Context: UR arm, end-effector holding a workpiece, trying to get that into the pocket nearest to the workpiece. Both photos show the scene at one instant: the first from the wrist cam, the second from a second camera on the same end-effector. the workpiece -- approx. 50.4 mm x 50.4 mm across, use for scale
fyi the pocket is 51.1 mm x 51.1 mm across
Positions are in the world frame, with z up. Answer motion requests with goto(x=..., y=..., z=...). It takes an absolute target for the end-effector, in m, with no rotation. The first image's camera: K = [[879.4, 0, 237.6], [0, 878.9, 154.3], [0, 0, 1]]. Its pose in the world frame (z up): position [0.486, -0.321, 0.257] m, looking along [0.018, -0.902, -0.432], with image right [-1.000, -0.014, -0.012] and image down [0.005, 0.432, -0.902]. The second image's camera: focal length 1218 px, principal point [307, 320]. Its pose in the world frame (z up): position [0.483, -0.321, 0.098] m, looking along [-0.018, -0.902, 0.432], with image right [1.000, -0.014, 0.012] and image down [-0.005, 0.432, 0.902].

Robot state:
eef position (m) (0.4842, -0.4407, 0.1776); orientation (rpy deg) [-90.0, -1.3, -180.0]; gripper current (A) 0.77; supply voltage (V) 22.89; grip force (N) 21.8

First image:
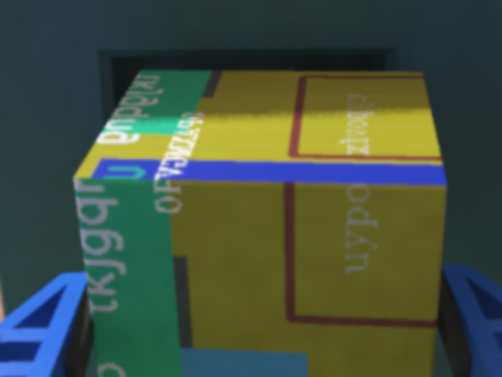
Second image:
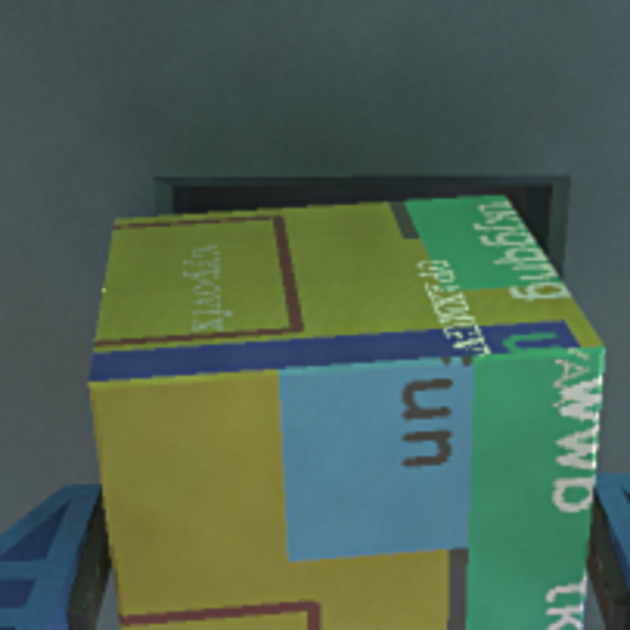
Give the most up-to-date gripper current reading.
0.77 A

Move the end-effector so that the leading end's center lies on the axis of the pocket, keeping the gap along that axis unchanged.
goto(x=0.4904, y=-0.4407, z=0.1777)

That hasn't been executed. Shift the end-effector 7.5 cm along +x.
goto(x=0.5592, y=-0.4407, z=0.1776)
